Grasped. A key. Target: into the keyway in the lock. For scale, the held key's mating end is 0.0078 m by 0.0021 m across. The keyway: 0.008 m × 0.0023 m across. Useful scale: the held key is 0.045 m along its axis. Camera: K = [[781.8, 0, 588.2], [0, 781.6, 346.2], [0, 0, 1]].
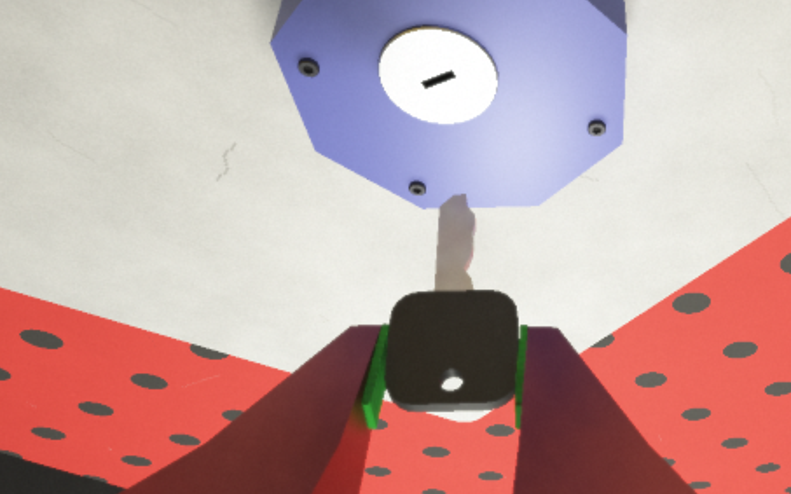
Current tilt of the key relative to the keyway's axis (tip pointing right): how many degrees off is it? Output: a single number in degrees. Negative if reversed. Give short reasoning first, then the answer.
Tip at [460, 197]
30 mm back along its center line: [454, 329]
If it were straight, that would be at [451, 326]
The difference has a component of 4.0 px right
At about 5.71 px/mm, that's 4.0 / 5.71 = 0.7 mm
Its rear end leans asin(0.7 / 30) = 1° that way, so its tip points left
=> -1
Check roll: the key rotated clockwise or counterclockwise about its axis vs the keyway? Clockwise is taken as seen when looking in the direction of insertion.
clockwise
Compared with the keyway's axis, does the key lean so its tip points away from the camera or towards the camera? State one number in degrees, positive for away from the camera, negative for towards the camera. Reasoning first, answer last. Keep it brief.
Tip at [460, 197]
30 mm back along its center line: [454, 329]
If it were straight, that would be at [451, 326]
The difference has a component of 2.8 px away from the camera
At about 2.99 px/mm, that's 2.8 / 2.99 = 0.9 mm
Its rear end leans asin(0.9 / 30) = 2° that way, so its tip points towards the camera
=> -2
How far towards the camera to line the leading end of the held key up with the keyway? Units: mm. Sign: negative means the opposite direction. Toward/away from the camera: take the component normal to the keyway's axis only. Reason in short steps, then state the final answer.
Tip at [460, 197], keyway at [438, 79]
Gap along the axis ≈ 30.1 mm
Pushed straight in, it lands at [468, 92]
Its miss has a component of 8.1 px away from the camera
Scale that way ≈ 3.68 px/mm
Offset = 8.1 / 3.68 = 2.2 mm
=> 2.2
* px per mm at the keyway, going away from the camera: 3.7
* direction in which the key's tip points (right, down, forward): [-0.04, -0.87, 0.48]
